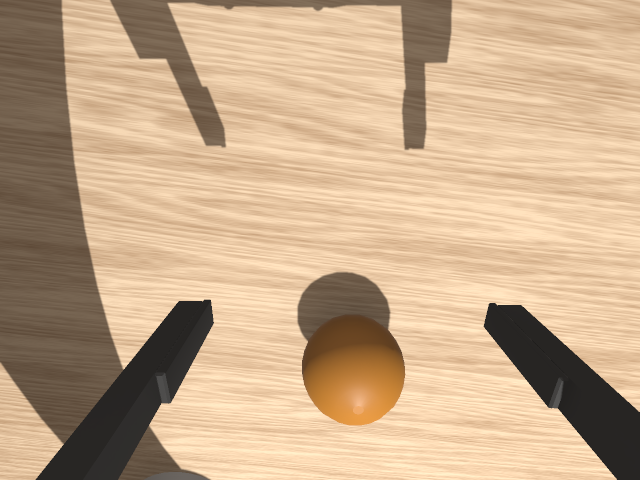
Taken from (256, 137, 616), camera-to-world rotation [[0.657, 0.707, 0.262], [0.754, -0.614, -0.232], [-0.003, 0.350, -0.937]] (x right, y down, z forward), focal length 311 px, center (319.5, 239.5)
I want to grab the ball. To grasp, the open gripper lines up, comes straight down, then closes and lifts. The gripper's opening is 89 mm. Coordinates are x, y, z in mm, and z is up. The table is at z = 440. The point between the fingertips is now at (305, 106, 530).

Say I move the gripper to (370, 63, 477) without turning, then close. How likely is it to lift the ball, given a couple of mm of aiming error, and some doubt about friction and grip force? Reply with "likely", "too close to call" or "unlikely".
likely
